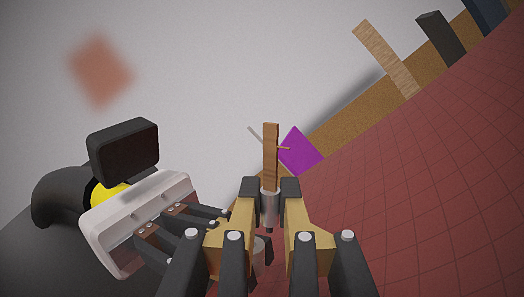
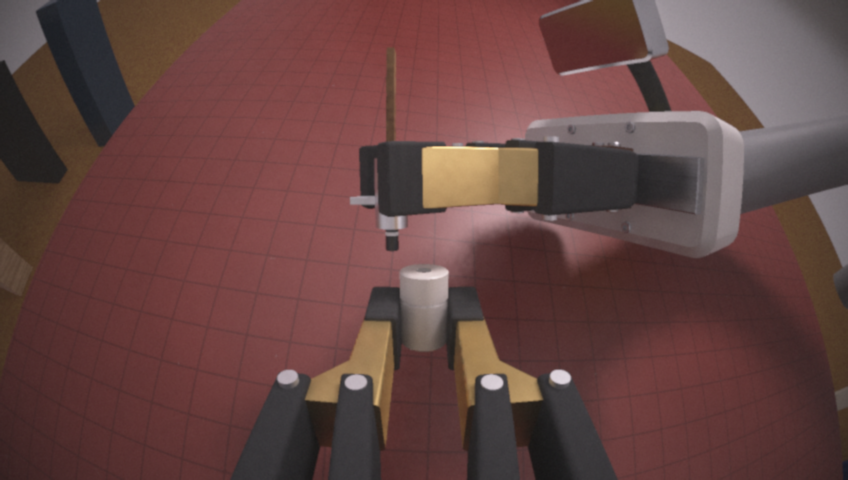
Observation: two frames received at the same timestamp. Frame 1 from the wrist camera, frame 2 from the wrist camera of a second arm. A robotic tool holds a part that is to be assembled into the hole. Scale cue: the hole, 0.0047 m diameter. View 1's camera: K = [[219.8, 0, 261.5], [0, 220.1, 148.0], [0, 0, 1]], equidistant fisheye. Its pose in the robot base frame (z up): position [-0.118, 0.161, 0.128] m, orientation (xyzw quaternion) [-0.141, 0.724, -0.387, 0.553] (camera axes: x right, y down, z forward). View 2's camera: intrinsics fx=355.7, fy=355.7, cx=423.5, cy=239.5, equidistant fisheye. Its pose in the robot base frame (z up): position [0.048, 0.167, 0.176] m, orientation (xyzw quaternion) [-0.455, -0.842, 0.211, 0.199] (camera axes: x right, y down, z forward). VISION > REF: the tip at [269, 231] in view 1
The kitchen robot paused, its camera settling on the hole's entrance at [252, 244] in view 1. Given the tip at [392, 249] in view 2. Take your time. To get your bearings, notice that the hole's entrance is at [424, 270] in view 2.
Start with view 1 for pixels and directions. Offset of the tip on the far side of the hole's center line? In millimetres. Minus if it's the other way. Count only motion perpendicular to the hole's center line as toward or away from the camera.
5.9
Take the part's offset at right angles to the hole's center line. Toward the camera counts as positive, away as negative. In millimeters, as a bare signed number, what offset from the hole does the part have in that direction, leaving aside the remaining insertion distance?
-5.9
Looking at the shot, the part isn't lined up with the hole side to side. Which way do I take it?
Left
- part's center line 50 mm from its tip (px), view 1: [270, 148]
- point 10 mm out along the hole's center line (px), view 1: [251, 232]
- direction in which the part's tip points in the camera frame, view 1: [0.01, 0.92, 0.39]
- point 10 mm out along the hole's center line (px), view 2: [424, 237]
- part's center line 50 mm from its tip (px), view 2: [391, 86]
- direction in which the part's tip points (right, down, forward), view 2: [0.00, 0.98, 0.21]
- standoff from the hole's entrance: 4.8 mm
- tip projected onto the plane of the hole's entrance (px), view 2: [392, 264]
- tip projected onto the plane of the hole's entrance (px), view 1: [269, 237]
